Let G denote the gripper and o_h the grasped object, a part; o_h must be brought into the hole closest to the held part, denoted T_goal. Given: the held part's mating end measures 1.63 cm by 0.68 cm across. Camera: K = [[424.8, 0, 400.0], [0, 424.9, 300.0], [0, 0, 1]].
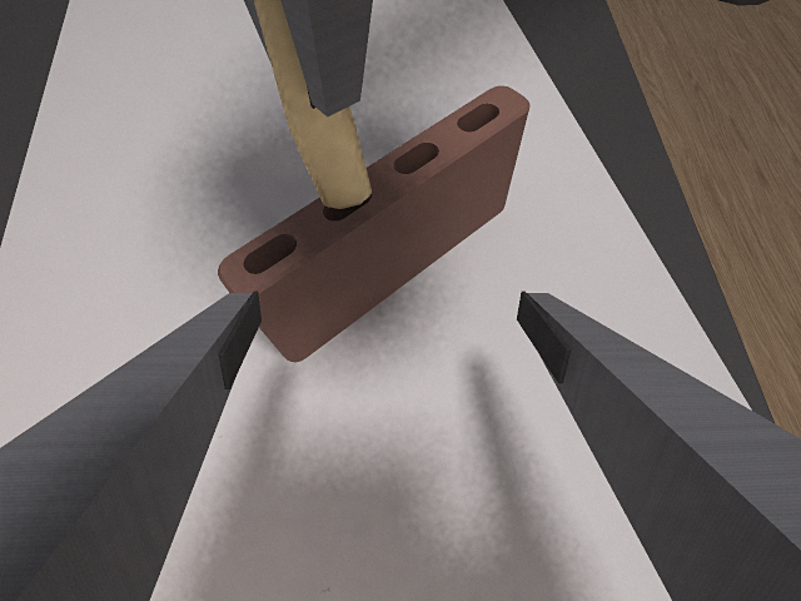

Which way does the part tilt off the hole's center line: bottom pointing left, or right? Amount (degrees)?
4° right

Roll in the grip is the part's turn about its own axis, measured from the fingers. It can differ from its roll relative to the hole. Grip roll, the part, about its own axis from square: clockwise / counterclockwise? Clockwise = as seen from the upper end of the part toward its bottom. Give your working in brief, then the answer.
Across its bottom, its midline runs from (334, 205) to (363, 198)
Square in the fingers, that would run from (337, 210) to (360, 192)
So it's rolled about 28° clockwise
Answer: clockwise

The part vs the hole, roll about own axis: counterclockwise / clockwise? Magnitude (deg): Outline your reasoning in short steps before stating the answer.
Across its bottom, its midline runs from (334, 205) to (363, 198)
Matched to the hole, that would run from (337, 210) to (360, 192)
So it's rolled about 28° clockwise
Answer: 28° clockwise

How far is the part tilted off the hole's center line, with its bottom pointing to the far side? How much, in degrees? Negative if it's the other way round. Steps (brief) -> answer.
If it were straight, the part would be seen about 42° from end-on
It's seen about 36° from end-on
Its upper end leans 42 - 36 = 6° to the near side, so its bottom points to the far side
Answer: 6

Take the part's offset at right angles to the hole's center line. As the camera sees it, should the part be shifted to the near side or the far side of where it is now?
the far side

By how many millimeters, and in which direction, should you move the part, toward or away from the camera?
3.5 mm away from the camera

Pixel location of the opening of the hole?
(347, 203)

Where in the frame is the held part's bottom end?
(349, 201)

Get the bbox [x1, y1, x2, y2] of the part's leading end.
[334, 194, 363, 209]

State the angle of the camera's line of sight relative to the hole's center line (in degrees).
42

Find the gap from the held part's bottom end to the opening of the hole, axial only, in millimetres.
4.4

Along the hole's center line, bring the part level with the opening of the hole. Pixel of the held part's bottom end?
(351, 210)
